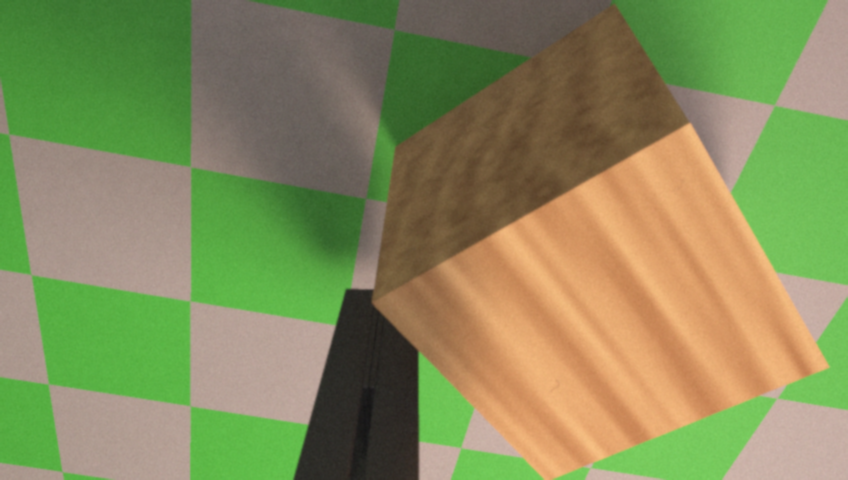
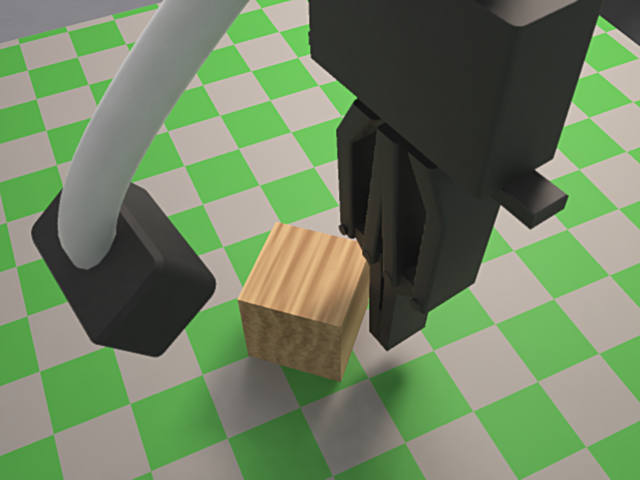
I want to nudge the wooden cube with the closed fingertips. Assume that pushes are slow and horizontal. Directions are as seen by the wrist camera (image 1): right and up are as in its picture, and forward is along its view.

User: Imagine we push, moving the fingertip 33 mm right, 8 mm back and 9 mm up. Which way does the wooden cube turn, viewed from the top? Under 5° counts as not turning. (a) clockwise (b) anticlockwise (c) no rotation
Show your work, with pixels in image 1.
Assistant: The push goes from (383, 335) to (574, 287).
In image 1, it goes mostly right.
The center of mass is at (580, 241). Projected to the push's height, it's at (577, 227).
The push's line passes below the center of mass.
Pushing right, below the center of mass, turns it counterclockwise.
Answer: b

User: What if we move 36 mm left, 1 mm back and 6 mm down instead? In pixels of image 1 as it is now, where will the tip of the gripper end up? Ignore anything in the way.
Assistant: (178, 371)

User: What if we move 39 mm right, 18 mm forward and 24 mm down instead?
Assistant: (577, 438)

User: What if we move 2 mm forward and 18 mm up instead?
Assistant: (383, 233)

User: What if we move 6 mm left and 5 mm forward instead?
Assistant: (354, 331)

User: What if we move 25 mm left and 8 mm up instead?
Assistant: (243, 289)
